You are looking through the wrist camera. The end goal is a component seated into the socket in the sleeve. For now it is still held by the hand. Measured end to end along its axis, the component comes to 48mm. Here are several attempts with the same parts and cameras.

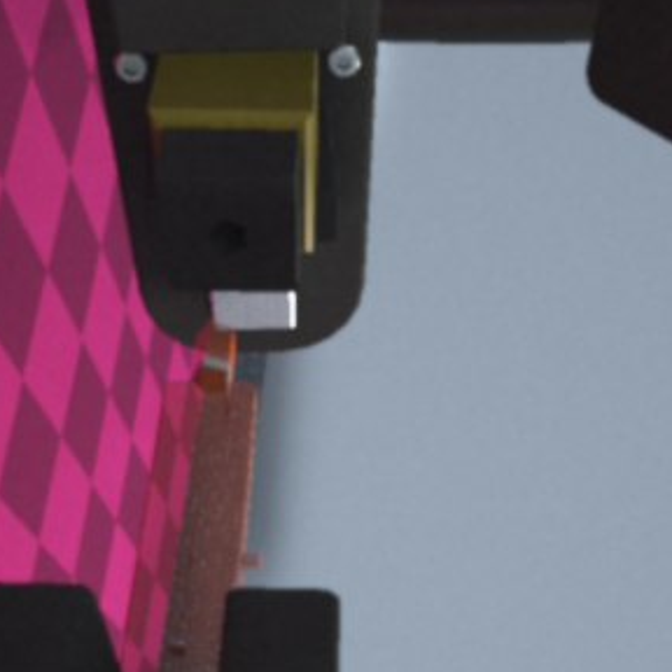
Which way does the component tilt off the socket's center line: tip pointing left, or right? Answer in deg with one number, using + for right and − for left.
0
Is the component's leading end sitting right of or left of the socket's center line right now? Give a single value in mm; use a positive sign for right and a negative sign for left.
0
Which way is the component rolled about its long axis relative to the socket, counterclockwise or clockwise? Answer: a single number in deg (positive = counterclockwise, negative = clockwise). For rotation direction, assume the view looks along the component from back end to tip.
0
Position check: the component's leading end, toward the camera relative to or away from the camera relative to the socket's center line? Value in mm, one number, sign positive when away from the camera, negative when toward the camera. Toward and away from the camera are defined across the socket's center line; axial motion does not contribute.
0
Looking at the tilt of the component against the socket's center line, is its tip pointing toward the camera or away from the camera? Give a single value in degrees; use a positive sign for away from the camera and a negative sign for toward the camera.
0
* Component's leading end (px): (217, 335)
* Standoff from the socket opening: 15 mm

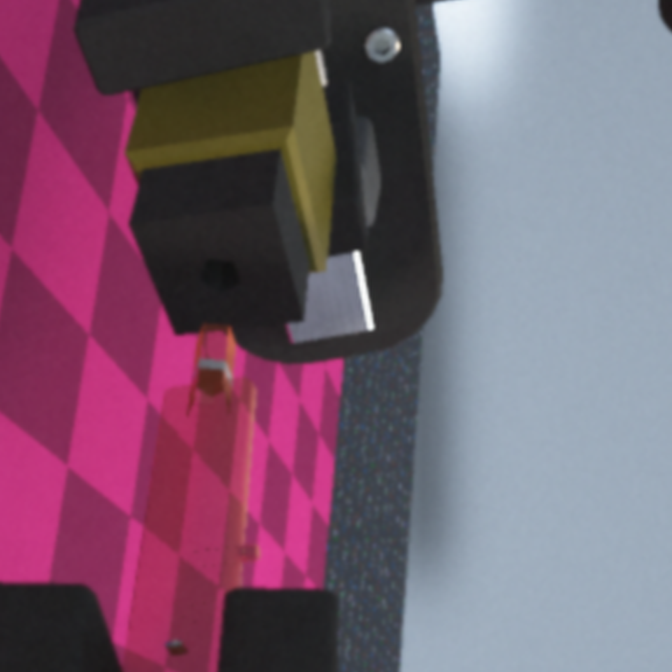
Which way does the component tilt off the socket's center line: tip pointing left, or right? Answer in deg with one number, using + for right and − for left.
-2
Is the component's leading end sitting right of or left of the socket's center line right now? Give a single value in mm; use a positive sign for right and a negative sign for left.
1
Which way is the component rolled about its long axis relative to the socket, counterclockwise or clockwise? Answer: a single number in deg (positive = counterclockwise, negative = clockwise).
1
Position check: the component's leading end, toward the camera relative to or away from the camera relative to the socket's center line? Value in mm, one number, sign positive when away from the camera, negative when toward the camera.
2
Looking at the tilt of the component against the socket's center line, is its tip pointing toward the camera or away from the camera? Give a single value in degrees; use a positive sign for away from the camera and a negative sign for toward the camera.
3
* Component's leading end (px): (216, 337)
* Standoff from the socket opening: 7 mm

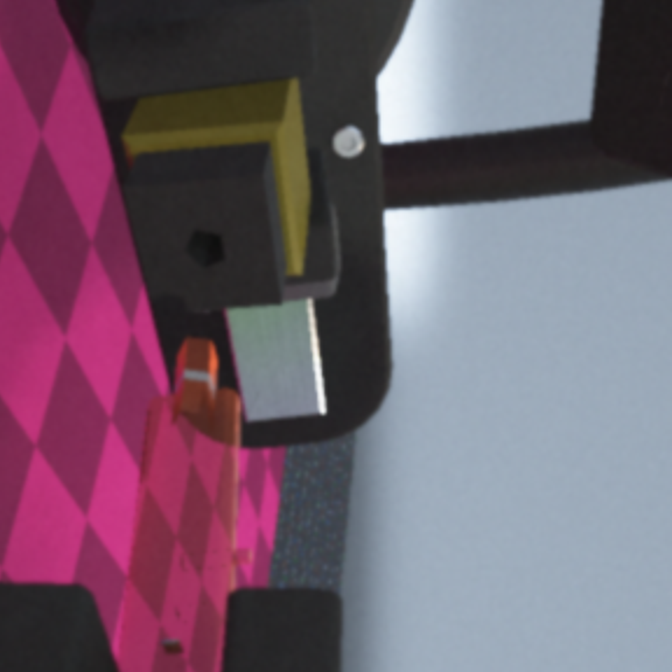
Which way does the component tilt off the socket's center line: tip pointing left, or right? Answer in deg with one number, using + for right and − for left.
-6
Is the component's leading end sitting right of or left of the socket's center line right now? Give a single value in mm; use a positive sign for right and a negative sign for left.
2
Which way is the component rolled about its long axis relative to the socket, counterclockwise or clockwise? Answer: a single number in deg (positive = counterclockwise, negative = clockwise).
1
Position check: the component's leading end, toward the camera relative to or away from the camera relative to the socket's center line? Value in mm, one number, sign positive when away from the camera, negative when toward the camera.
4
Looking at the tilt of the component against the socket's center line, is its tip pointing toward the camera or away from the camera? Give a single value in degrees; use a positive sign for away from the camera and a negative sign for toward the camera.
-5
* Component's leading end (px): (198, 351)
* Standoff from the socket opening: 12 mm

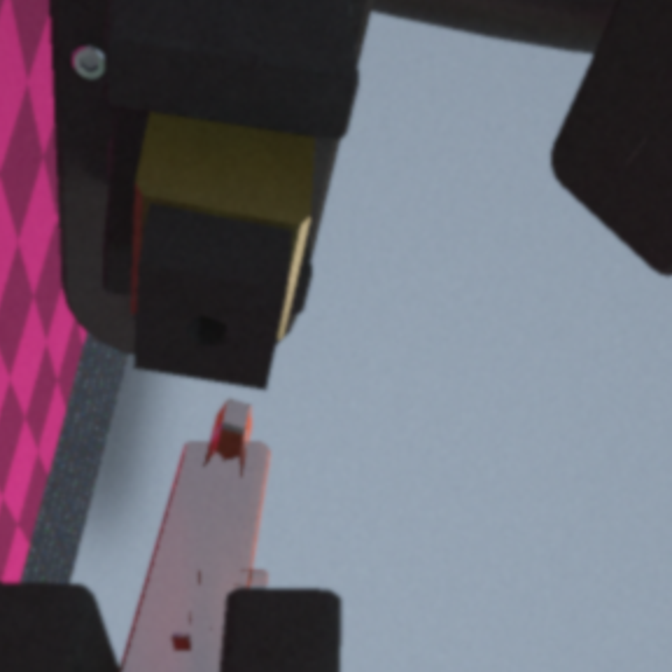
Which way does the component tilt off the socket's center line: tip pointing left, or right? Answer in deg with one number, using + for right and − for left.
4
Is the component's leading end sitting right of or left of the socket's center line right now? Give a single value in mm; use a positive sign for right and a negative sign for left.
4
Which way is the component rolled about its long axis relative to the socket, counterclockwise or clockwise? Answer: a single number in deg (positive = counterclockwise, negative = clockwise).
13
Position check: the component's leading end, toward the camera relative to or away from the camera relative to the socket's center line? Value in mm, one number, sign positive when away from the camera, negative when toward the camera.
7
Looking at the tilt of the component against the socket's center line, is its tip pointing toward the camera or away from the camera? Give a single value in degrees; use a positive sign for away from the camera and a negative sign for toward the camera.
18
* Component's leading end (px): (235, 413)
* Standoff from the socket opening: 4 mm

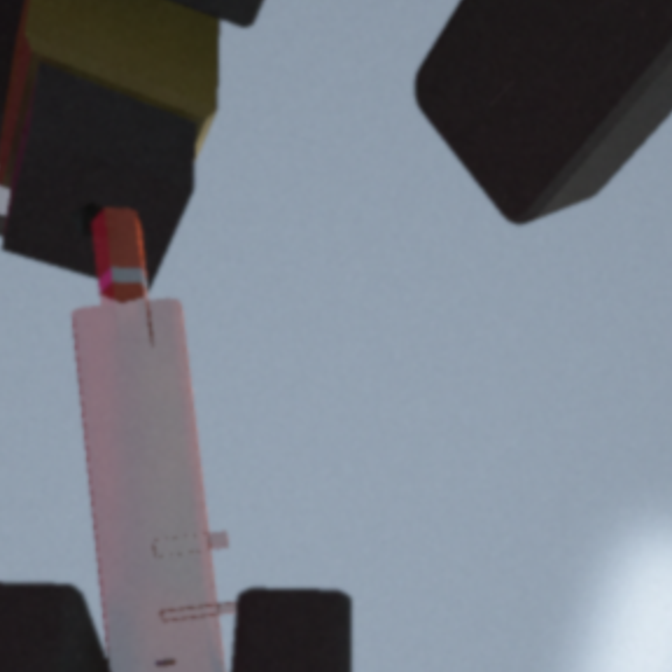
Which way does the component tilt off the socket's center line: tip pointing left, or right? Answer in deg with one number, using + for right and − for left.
-10
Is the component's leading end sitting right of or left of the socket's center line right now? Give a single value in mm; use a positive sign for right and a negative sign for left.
2
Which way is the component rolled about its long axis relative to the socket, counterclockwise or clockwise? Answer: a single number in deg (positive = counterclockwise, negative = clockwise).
26
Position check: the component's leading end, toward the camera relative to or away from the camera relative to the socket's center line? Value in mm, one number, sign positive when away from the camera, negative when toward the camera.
-8
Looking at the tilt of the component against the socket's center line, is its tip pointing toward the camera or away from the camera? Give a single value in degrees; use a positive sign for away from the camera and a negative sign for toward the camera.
-16
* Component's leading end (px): (117, 219)
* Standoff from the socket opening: 8 mm

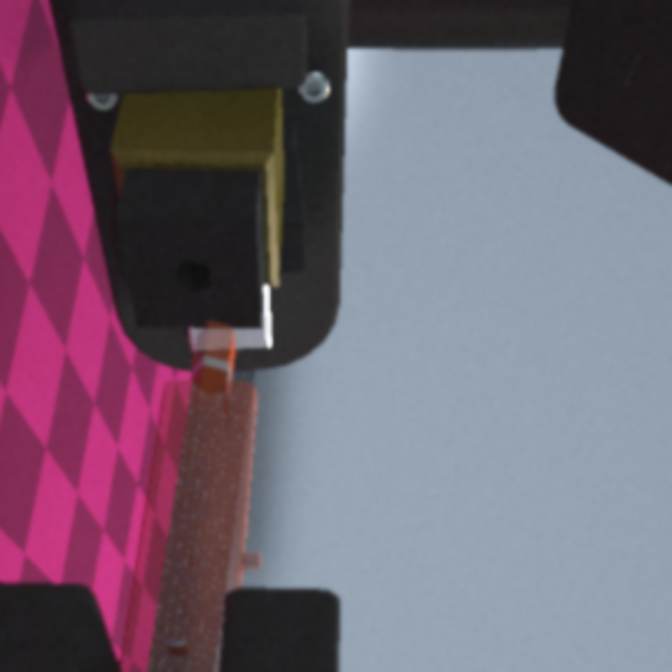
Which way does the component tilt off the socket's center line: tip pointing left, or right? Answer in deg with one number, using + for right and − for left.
1
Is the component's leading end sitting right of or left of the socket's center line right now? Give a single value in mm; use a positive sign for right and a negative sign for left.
3
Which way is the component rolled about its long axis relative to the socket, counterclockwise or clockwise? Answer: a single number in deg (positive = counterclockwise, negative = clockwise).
0
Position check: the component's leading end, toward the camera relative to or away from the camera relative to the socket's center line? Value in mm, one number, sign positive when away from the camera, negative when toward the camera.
-4
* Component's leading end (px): (217, 335)
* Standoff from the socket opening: 13 mm

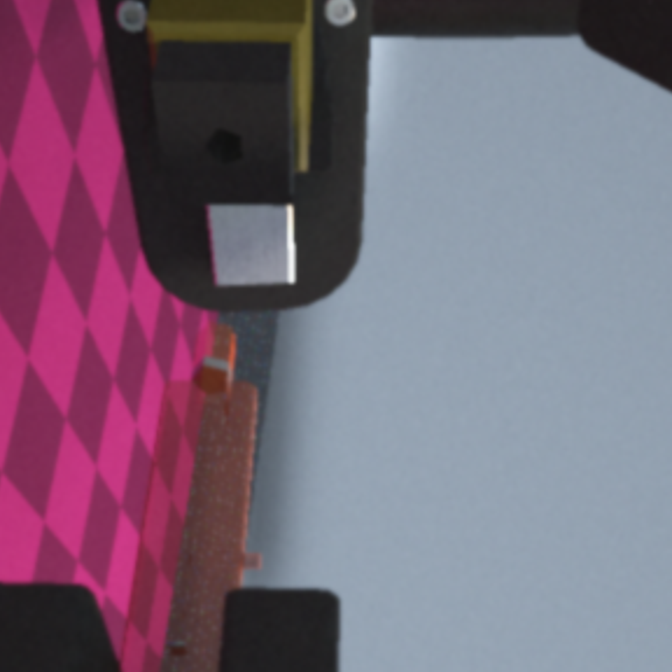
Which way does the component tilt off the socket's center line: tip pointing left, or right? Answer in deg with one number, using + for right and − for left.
0
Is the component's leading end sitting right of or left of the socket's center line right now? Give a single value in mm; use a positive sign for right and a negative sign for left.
2
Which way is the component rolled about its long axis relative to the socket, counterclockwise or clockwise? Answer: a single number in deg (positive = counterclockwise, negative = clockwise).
0
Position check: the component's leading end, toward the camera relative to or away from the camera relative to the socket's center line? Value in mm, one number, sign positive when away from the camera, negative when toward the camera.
3
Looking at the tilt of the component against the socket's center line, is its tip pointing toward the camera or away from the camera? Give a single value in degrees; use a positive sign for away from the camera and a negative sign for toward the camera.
-1
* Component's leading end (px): (217, 335)
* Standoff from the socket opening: 26 mm

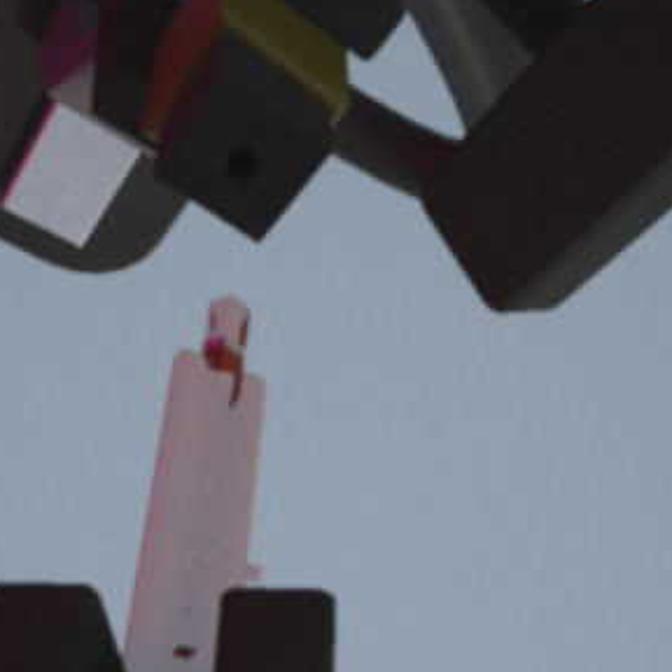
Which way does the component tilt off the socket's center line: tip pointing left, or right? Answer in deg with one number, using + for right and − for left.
3
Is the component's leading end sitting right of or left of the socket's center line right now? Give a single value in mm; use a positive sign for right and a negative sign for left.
0
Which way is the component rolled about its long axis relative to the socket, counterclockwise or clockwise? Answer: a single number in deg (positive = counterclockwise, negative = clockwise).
9
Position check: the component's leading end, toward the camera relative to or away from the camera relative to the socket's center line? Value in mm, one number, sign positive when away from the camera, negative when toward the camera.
0
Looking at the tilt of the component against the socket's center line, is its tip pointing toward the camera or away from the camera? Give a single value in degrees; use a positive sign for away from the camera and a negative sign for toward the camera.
-7
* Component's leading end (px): (229, 309)
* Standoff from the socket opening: 24 mm
